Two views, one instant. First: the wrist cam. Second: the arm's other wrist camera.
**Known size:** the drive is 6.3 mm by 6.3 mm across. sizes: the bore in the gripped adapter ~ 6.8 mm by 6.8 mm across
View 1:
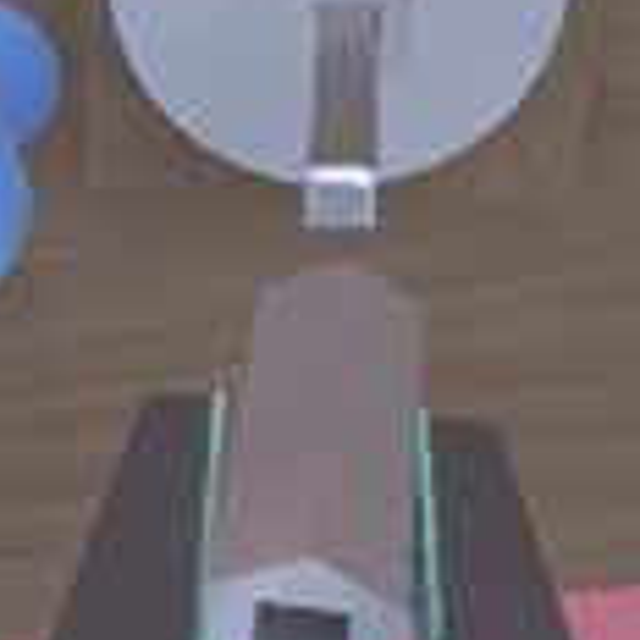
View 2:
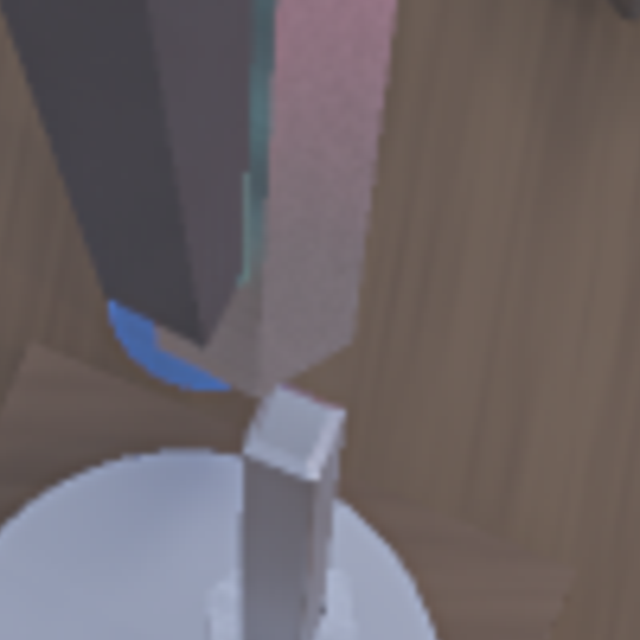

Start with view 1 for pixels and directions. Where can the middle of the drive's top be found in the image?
(340, 204)
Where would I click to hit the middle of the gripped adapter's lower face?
(337, 333)
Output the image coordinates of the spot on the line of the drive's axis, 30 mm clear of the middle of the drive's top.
(331, 406)
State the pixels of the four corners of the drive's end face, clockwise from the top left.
(312, 178), (370, 180), (368, 229), (311, 227)
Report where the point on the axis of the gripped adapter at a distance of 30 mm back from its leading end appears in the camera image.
(308, 576)
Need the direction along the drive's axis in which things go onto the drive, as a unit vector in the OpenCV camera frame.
[0.11, -0.60, 0.80]
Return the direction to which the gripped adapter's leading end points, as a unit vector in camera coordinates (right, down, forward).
[0.15, -0.59, 0.79]
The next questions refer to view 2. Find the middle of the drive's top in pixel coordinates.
(293, 424)
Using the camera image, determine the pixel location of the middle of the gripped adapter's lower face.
(251, 292)
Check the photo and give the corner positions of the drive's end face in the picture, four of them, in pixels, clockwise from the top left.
(275, 380), (337, 406), (311, 468), (249, 441)
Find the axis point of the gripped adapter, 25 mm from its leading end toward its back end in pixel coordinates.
(263, 14)
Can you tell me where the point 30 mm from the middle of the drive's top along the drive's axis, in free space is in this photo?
(308, 170)
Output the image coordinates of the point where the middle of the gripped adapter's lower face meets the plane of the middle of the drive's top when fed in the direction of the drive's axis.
(250, 409)
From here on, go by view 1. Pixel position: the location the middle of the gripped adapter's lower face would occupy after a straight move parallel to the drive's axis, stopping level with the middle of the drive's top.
(341, 237)
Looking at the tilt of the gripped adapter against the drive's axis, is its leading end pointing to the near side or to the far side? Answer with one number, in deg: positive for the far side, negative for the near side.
0
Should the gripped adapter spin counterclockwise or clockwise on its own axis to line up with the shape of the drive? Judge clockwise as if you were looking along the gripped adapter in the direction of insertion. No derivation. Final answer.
Counterclockwise
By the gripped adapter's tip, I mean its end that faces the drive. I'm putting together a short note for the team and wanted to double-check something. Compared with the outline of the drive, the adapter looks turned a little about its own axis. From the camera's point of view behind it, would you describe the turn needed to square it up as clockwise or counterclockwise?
Counterclockwise
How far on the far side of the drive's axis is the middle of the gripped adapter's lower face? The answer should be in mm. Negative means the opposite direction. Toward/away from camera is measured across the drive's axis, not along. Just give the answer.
+3.6
